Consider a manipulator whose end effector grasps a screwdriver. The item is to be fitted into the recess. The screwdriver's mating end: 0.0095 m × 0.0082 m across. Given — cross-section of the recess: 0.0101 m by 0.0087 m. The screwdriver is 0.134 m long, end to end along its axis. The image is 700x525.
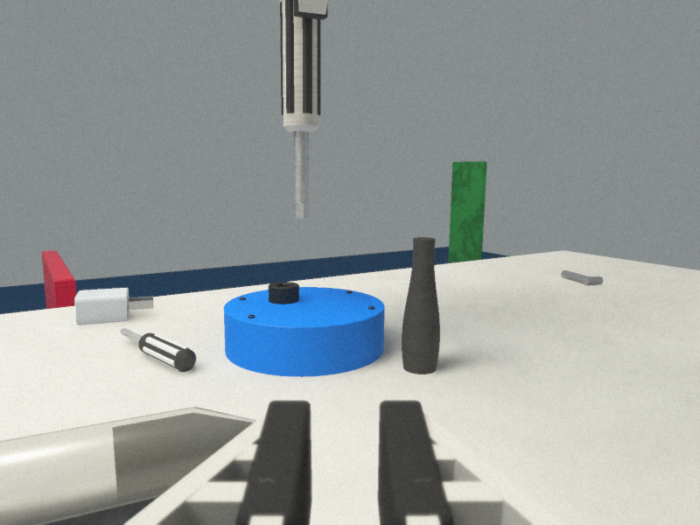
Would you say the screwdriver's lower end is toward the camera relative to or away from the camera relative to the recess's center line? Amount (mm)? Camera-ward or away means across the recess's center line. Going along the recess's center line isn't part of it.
Hard to tell from this view: probably between 10 mm toward and 3 mm away. A closer look or another angle would help.
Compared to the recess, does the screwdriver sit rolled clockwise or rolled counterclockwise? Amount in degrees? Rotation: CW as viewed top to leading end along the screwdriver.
Hard to tell from this view: probably between 3.0° clockwise and 29.0° counterclockwise. A closer look or another angle would help.
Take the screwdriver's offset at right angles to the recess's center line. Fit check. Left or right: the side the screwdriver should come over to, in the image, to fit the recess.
Left
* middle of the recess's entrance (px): [283, 284]
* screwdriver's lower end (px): [301, 218]
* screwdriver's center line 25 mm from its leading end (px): [301, 178]
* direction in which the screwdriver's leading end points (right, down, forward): [-0.01, 0.99, 0.17]
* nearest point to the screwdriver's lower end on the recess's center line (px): [283, 218]
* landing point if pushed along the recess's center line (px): [301, 285]
